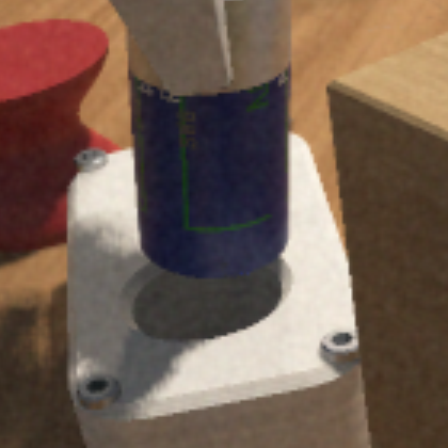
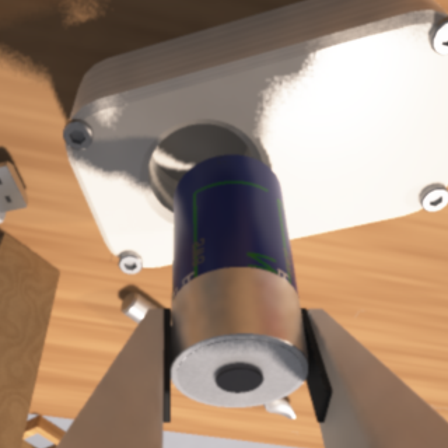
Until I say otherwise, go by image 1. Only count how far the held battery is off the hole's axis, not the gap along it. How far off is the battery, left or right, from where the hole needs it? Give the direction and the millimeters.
3 mm right
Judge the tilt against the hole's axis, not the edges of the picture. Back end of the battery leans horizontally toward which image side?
Right
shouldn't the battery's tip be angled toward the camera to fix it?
yes
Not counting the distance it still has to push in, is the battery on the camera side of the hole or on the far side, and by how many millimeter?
On the far side, 5 mm.
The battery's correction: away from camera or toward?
Toward the camera.
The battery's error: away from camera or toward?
Away from the camera.
